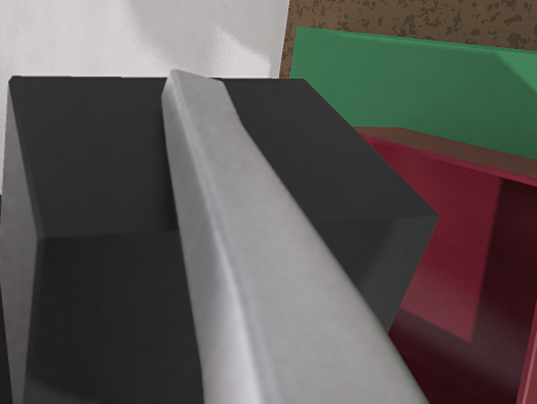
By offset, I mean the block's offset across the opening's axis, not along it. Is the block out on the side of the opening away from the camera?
Yes
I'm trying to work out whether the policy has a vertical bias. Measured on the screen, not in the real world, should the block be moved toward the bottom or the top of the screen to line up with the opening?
Bottom
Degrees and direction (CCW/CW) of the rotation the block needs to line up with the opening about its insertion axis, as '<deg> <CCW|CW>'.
20 CCW
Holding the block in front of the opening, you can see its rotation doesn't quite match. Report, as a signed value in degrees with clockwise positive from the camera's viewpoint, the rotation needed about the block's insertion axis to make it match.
-20 degrees
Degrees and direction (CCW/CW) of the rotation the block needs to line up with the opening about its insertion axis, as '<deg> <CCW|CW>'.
20 CCW
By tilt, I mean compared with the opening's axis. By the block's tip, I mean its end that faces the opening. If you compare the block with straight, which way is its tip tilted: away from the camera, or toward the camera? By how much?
Toward the camera, 16 degrees
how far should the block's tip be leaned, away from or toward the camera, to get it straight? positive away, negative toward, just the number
+16°
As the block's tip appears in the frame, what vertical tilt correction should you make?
Tip tilted up
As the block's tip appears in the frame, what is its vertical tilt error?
Tip tilted down
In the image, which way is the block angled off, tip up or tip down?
Tip down
